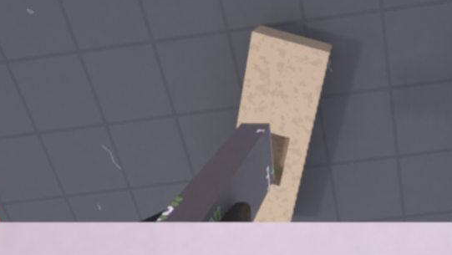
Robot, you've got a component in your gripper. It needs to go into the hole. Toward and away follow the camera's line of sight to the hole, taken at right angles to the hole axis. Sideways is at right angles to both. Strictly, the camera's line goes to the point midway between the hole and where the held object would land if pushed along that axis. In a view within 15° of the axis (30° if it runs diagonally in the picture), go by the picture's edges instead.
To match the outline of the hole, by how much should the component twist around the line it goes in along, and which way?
Clockwise, 15°.
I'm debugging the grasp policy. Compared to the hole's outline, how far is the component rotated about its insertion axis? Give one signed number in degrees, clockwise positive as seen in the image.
-15°
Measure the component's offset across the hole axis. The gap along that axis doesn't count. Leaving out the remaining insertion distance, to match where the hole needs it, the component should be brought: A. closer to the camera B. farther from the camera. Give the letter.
B
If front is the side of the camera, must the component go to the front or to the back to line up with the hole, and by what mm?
To the back, 24 mm.
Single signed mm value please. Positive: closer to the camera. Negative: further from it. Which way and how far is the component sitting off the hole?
24
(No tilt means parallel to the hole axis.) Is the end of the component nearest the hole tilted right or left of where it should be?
right
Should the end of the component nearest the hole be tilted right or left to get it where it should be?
left
